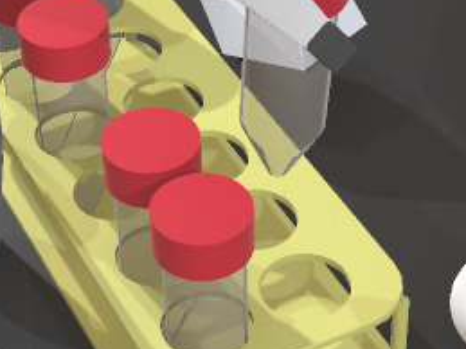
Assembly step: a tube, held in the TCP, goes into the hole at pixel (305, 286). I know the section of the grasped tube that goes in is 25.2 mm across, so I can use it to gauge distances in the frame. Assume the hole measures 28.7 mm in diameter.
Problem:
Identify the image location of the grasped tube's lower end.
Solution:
(277, 169)
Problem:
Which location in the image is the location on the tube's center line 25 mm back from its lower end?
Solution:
(282, 112)
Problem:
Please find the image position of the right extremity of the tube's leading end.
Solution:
(288, 169)
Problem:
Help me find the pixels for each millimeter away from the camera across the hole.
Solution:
2.3
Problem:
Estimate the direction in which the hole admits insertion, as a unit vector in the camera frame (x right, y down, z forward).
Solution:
[0.07, 0.75, 0.66]
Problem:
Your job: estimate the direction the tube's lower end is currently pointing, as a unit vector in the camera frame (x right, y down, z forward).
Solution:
[0.01, 0.67, 0.74]
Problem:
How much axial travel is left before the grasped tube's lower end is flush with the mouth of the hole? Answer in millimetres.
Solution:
39.3 mm
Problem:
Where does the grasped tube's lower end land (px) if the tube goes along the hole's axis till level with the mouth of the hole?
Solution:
(278, 260)
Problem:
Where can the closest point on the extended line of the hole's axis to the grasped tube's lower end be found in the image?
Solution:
(305, 194)
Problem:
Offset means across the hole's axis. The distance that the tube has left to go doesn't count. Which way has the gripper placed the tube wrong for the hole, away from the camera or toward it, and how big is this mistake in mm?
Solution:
Away from the camera, 10.9 mm.
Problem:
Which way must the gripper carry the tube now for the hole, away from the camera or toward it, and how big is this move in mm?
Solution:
Toward the camera, 10.9 mm.
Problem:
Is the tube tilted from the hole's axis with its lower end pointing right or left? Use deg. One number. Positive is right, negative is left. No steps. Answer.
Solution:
-4
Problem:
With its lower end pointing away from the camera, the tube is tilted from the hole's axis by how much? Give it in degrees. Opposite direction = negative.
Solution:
+6
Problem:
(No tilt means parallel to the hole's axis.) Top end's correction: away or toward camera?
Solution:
away
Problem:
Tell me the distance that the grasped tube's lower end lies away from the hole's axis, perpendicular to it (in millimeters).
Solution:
13.8
